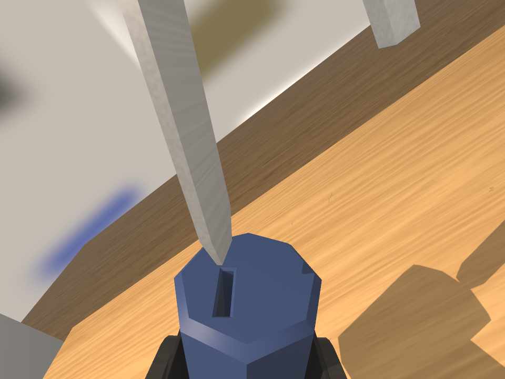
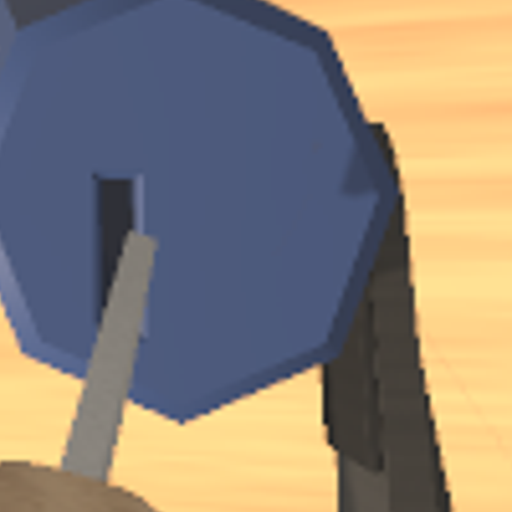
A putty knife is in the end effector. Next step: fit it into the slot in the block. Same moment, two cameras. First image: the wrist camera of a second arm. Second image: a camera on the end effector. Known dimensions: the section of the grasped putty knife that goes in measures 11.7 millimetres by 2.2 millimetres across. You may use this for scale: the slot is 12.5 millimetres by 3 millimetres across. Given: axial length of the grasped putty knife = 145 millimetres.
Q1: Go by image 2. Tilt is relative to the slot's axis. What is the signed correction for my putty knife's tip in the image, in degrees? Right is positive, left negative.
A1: -9°

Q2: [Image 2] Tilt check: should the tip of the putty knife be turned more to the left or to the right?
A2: left

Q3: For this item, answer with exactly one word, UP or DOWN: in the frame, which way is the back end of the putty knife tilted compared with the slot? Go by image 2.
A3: DOWN

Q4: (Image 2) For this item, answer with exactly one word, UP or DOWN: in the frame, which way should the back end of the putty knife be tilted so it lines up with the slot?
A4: UP

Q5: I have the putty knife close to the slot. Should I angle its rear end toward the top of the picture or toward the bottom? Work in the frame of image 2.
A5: Top

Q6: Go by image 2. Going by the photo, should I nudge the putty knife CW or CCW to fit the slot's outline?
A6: Nudge it 12° CCW.

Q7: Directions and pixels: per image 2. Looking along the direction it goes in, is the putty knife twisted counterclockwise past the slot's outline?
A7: No.
